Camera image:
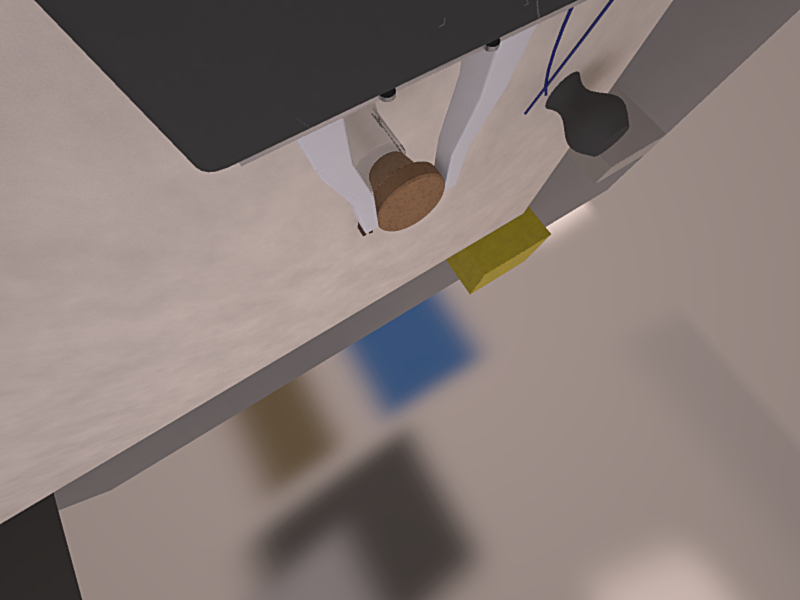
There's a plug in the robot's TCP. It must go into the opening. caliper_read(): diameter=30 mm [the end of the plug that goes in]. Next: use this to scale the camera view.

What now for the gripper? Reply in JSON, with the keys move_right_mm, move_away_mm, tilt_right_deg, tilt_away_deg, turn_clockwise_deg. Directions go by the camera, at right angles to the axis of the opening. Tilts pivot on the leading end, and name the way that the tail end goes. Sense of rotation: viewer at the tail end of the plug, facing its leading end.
{"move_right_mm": -3.8, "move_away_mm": -1.6, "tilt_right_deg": 1, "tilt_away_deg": 2, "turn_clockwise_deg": 0}
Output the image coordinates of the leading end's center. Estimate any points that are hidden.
(387, 169)
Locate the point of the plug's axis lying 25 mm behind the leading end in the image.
(410, 203)
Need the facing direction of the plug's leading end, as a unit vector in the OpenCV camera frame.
[-0.50, -0.83, 0.25]
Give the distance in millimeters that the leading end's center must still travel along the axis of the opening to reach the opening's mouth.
1.8 mm
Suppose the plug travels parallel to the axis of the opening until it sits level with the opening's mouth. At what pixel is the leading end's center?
(386, 167)
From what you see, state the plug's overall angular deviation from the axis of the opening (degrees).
2 degrees
